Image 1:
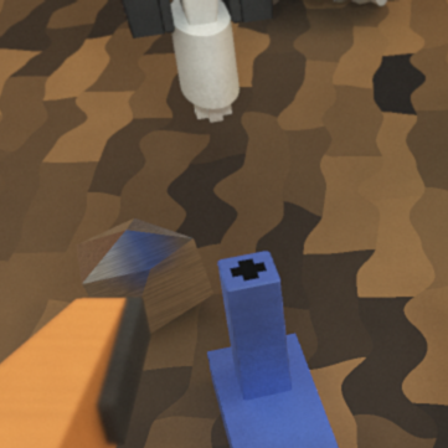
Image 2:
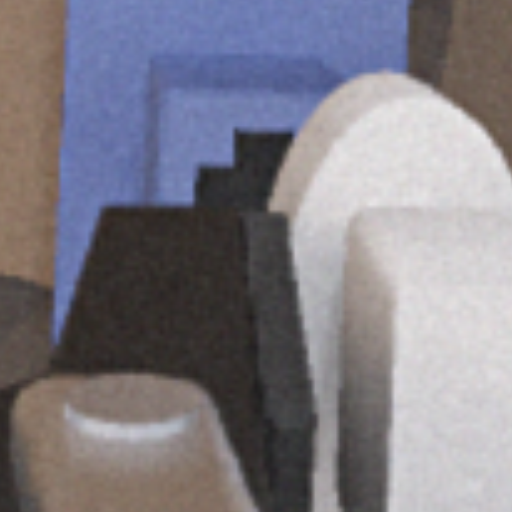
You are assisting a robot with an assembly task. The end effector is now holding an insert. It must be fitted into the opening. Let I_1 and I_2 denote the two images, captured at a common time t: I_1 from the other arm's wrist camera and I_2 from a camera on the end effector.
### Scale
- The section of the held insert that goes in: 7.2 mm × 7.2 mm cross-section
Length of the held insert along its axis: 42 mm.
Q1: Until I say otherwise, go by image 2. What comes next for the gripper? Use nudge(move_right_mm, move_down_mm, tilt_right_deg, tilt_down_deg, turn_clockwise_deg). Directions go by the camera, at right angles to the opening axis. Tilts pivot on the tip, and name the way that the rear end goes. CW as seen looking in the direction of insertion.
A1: nudge(-2.9, 0.7, 0, 0, 0)
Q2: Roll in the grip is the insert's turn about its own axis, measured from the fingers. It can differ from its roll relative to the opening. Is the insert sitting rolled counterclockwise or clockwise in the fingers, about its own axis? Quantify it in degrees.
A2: 0°
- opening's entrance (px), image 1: (248, 269)
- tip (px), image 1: (213, 113)
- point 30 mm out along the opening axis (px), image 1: (233, 157)
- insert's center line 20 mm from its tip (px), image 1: (200, 19)
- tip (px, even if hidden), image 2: (366, 273)
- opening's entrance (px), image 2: (261, 197)
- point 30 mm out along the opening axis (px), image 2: (293, 259)
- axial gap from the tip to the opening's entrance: 41.2 mm
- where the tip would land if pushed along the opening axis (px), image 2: (309, 184)
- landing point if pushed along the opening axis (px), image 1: (237, 274)
